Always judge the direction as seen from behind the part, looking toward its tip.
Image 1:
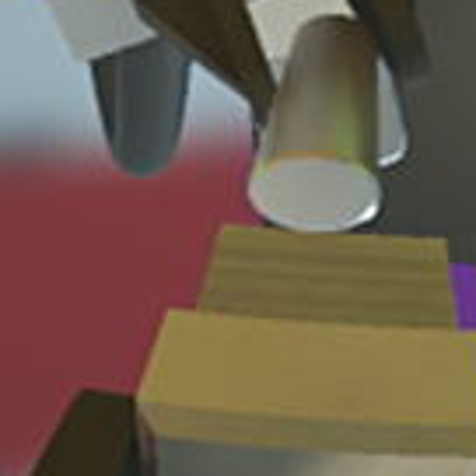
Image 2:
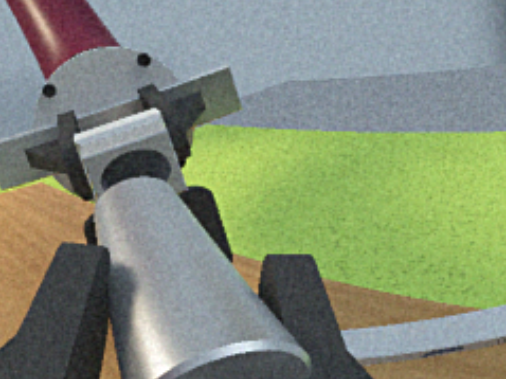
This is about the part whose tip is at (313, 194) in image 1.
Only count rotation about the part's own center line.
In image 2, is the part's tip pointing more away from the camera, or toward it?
Away

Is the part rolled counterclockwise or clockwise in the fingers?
Counterclockwise

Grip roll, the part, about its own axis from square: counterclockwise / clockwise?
Counterclockwise

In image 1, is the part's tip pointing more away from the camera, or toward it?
Toward
